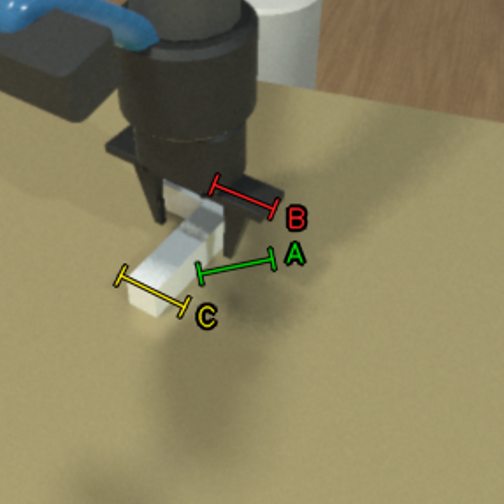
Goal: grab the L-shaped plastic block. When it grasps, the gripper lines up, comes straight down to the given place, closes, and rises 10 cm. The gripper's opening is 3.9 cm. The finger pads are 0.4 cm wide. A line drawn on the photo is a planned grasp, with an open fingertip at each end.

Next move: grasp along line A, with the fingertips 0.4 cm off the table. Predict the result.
A finger hits the L-shaped plastic block on the way in.
